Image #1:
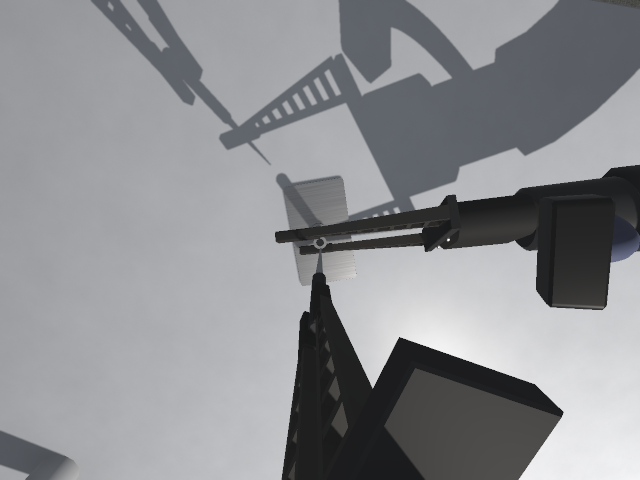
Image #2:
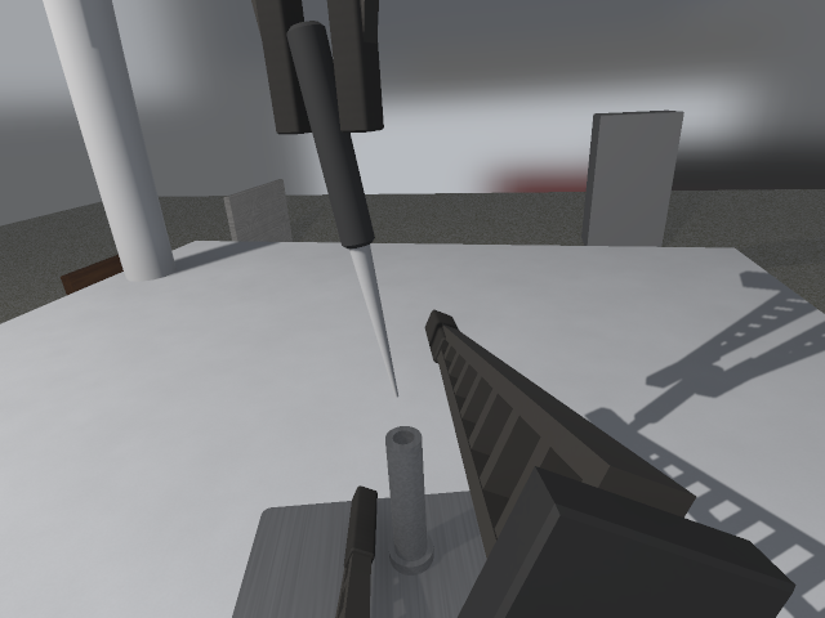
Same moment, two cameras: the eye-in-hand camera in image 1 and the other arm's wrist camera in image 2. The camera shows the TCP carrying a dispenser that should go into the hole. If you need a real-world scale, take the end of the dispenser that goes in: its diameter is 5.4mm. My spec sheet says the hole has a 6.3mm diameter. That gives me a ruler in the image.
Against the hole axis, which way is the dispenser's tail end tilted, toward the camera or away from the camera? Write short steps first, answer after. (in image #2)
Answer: If it were straight, the dispenser would be seen about 56° from end-on
It's seen about 61° from end-on
Its tail end leans 61 - 56 = 5° away from the camera, so its tip points toward the camera
So: away
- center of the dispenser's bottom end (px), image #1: (320, 248)
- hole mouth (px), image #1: (320, 242)
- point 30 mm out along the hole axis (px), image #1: (321, 252)
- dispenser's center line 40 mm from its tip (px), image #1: (319, 274)
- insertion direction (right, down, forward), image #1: [-0.03, -0.24, 0.97]
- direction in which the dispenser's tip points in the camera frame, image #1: [0.02, -0.39, 0.92]
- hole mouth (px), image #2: (403, 437)
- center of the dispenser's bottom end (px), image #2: (396, 396)
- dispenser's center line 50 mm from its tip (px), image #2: (353, 220)
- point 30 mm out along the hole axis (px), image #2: (397, 346)
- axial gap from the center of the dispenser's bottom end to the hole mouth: 14.1 mm
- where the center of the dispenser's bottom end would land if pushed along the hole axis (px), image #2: (399, 437)
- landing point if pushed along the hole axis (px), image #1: (320, 243)

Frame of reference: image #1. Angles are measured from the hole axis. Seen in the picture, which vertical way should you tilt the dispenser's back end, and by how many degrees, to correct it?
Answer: Up, 9°

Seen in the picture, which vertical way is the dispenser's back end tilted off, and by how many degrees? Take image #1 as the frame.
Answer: Down, 9°
